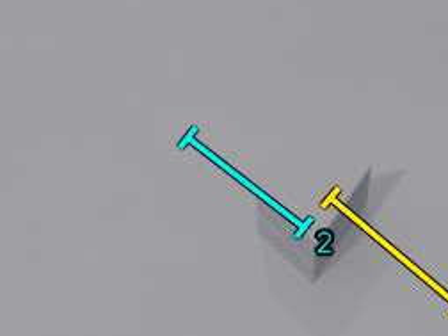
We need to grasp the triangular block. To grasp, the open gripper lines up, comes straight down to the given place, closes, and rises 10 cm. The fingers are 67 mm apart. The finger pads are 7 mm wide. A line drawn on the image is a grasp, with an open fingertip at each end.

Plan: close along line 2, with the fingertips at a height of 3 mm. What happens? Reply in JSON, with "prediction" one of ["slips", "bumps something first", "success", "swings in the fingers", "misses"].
{"prediction": "bumps something first"}
